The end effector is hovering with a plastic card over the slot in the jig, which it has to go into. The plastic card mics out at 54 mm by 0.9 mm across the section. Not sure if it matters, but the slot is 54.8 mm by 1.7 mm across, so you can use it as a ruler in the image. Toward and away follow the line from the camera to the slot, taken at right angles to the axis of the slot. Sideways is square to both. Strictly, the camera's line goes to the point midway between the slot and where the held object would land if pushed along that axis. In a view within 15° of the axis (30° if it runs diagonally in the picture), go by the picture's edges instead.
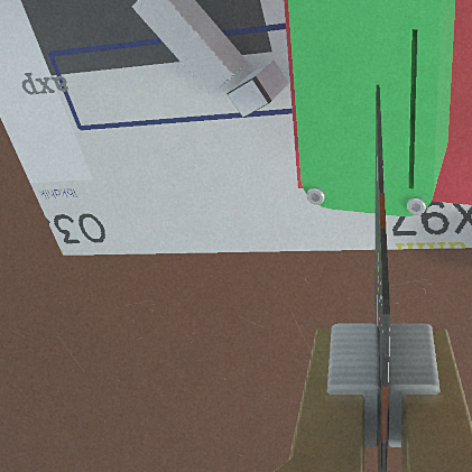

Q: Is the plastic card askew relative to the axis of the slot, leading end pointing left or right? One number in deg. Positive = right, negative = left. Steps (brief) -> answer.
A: Leading end at (376, 183)
50 mm back along its center line: (380, 304)
If it were straight, that would be at (324, 300)
The difference has a component of 52.4 px right
At about 5.1 px/mm, that's 52.4 / 5.1 = 10.3 mm
Its tail end leans asin(10.3 / 50) = 12° that way, so its leading end points left
Answer: -12
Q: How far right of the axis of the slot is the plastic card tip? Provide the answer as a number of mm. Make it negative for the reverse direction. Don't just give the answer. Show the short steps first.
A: Leading end at (376, 183), slot at (412, 114)
Gap along the axis ≈ 48.6 mm
Pushed straight in, it lands at (408, 114)
Its miss has a component of 4.1 px left
Scale that way ≈ 3.09 px/mm
Offset = 4.1 / 3.09 = 1.3 mm
Answer: -1.3
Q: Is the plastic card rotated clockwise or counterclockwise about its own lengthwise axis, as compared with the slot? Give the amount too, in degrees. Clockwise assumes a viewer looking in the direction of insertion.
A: 1 deg clockwise
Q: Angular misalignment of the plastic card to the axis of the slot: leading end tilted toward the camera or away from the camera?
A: Away
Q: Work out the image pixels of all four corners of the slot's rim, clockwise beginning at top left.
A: (411, 31), (417, 32), (413, 187), (408, 186)
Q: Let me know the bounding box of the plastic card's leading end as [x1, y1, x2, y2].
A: [374, 89, 379, 264]
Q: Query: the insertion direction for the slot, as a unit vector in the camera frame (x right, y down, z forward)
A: [0.22, -0.49, 0.84]
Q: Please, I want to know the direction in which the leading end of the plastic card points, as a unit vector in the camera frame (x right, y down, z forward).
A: [0.00, -0.50, 0.86]
